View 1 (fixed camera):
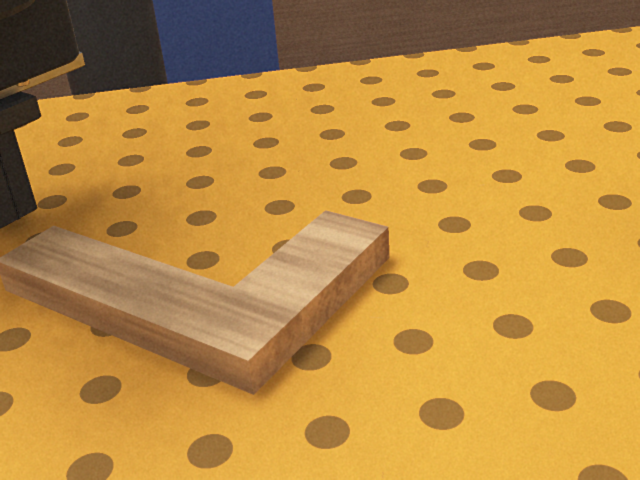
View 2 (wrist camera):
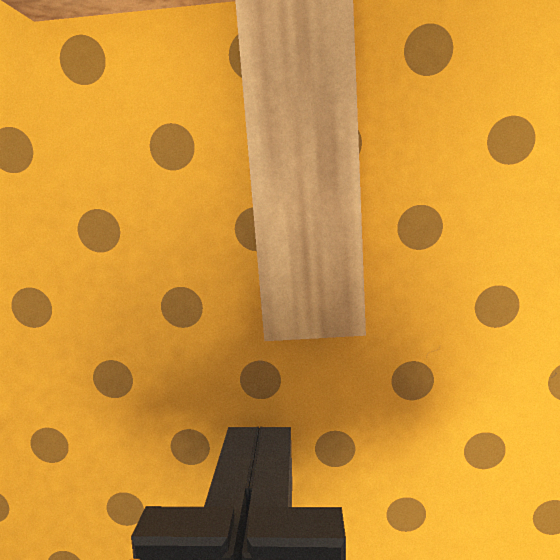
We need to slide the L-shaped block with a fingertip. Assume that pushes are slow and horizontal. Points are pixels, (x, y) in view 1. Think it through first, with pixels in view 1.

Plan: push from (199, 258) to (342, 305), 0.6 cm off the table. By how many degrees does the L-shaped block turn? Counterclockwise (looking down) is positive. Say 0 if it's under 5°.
Center of mass: (198, 290)
Looking along the push, its line passes 1.5 cm left of the center of mass.
Pushing on the left turns it clockwise.
Answer: -8
